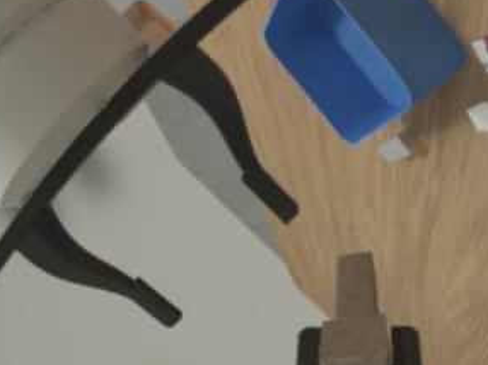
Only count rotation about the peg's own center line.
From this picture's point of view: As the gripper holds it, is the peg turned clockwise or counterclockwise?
counterclockwise
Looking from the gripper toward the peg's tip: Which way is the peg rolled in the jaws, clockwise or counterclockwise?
counterclockwise
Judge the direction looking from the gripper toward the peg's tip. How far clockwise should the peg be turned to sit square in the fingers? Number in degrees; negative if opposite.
8
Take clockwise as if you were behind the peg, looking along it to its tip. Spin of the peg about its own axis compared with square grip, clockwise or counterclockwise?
counterclockwise
